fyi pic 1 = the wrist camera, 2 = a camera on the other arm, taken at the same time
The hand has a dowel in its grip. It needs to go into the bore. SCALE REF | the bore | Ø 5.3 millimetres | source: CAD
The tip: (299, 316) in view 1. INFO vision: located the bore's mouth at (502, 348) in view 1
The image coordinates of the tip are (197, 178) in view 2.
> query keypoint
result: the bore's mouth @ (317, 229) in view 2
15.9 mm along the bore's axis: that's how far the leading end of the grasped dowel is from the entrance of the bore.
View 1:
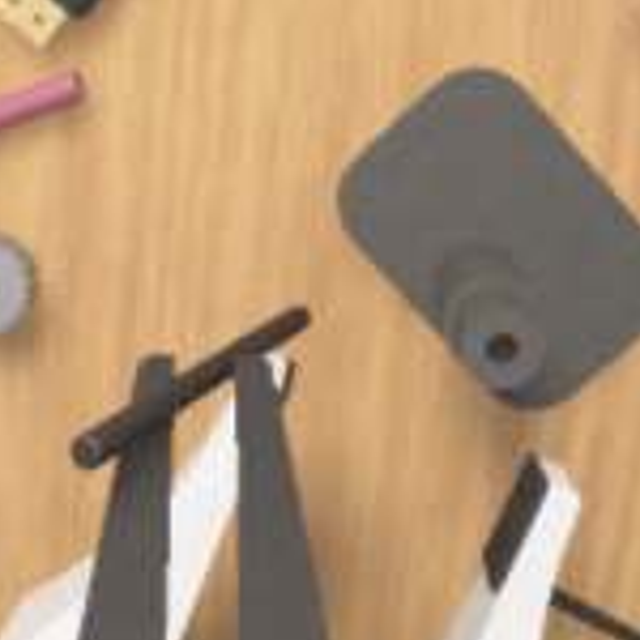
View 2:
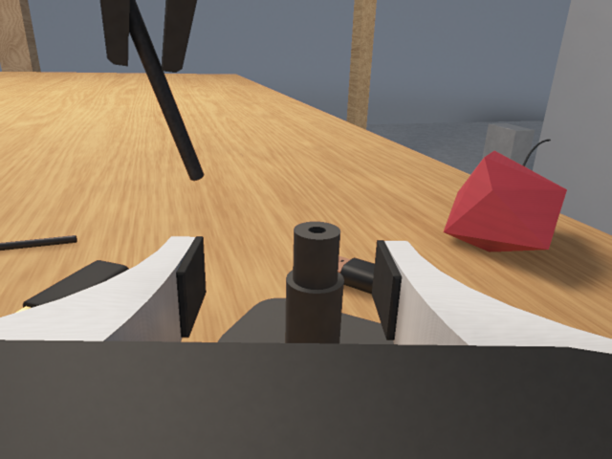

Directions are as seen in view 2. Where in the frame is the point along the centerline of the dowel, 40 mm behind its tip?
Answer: (134, 21)

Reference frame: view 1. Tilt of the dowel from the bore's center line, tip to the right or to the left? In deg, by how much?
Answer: Right, 18°

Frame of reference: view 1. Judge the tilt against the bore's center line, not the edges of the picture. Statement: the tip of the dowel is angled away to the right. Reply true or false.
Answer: true

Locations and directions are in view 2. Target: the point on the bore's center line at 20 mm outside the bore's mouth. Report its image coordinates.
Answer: (320, 163)

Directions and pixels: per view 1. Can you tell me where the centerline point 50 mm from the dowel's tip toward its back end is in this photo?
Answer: (145, 415)

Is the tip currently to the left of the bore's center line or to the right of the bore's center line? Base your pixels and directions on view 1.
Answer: Left

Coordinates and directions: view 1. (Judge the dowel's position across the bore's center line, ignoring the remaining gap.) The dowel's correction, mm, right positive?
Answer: 32.5 mm

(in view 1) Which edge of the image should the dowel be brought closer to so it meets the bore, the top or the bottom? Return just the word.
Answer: bottom

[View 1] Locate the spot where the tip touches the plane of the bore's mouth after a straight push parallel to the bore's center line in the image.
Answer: (304, 293)

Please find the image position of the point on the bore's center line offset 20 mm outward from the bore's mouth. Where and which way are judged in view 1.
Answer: (516, 383)

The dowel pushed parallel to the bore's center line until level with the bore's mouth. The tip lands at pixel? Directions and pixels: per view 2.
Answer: (201, 232)
